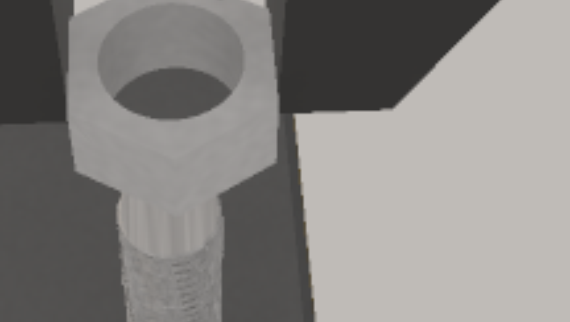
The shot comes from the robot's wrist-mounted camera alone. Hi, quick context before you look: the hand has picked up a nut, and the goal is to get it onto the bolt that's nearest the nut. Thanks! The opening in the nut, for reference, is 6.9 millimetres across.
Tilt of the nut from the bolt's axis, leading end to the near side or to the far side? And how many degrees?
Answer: near side, 2°
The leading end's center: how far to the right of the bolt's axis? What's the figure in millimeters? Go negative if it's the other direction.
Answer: 0
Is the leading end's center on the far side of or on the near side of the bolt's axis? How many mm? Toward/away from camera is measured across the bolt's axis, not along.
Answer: near side, 1 mm
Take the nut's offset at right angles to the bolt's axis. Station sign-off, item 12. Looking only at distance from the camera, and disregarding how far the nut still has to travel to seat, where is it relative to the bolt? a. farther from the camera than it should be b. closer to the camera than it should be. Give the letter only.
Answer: b
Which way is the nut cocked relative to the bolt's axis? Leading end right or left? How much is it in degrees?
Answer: right, 1°
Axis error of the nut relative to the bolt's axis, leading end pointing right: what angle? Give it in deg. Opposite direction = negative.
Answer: 1
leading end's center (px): (174, 122)
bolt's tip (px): (169, 210)
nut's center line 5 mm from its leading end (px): (171, 60)
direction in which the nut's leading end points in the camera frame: [0.02, 0.66, 0.75]
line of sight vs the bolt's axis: 29°
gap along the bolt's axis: 10 mm
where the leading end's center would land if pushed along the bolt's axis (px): (177, 221)
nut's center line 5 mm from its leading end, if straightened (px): (172, 64)
